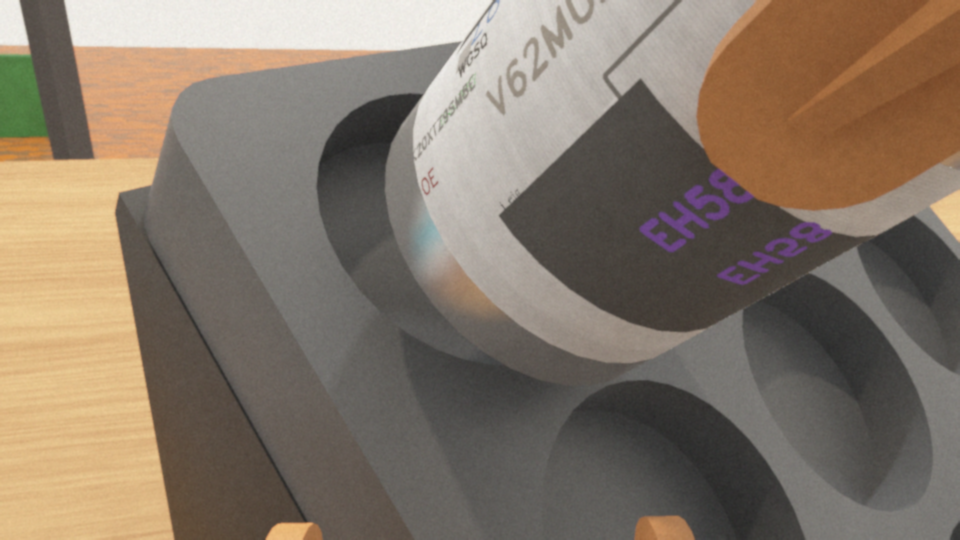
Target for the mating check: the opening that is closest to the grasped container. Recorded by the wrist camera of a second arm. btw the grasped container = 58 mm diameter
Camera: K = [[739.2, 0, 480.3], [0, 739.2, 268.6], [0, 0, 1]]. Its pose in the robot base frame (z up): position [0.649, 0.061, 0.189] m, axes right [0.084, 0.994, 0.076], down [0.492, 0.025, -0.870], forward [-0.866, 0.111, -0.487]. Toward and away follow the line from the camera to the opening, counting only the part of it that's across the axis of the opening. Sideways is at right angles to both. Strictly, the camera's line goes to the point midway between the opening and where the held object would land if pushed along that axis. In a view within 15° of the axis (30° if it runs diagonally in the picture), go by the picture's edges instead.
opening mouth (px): (470, 217)
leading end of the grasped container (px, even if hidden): (530, 233)
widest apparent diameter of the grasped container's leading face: 309 px
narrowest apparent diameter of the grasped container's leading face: 205 px
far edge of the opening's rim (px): (539, 149)
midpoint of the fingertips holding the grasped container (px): (768, 31)
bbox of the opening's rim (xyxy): [317, 93, 599, 364]
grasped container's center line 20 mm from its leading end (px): (602, 169)
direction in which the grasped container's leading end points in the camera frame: [-0.52, 0.46, 0.72]
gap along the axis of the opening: 10.1 mm
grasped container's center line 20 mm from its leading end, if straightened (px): (598, 166)
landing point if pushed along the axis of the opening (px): (502, 262)
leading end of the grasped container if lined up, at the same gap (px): (497, 187)
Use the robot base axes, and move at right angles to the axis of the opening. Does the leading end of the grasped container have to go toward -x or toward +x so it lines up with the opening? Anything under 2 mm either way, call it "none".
-x
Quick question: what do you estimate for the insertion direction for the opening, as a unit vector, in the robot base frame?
[-0.43, -0.38, -0.82]
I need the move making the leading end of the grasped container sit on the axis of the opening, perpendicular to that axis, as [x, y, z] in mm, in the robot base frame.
[-6.1, -5.8, 6.0]
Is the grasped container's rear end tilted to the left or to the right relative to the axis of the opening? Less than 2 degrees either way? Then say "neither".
right
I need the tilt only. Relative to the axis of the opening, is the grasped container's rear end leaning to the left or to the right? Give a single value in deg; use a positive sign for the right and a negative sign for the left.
3
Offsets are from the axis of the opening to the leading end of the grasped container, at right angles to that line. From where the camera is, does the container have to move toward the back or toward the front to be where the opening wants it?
back
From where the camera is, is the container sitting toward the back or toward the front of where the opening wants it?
front
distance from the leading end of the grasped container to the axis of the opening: 10.3 mm
